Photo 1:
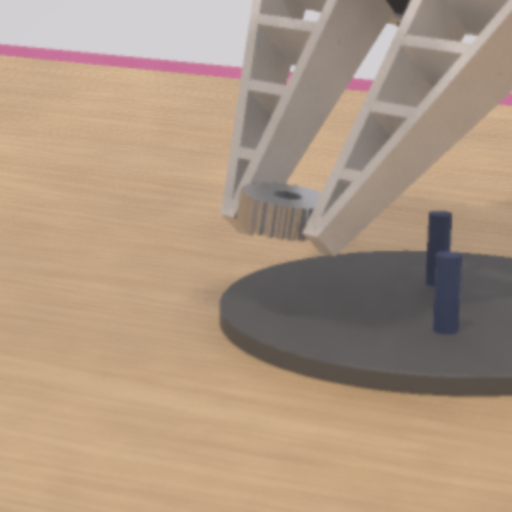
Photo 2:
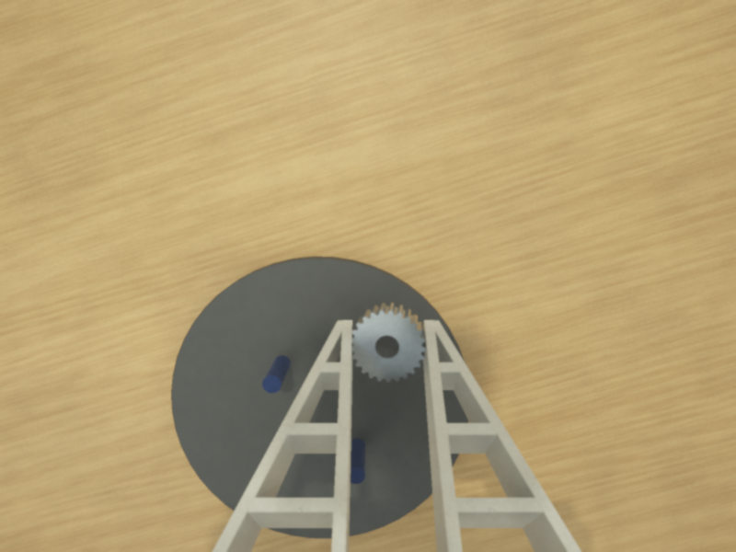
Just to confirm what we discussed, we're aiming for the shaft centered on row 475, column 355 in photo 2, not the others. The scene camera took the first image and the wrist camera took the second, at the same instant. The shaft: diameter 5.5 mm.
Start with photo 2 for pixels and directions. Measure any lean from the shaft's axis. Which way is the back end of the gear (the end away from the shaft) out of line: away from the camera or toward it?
Away from the camera

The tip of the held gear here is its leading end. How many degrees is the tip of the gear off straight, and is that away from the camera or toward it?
3°, toward the camera

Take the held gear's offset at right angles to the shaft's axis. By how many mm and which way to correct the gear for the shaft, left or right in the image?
10.3 mm left

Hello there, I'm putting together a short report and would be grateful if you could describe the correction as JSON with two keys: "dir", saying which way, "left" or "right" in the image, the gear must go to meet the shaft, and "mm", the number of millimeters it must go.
{"dir": "left", "mm": 10.3}

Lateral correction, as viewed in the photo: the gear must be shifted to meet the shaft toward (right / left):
Left

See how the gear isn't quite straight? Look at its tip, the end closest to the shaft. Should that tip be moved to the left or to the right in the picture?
Left

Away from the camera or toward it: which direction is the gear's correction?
Away from the camera.

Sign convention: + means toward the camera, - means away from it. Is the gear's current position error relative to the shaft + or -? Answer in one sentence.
The error is +.

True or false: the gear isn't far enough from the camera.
True
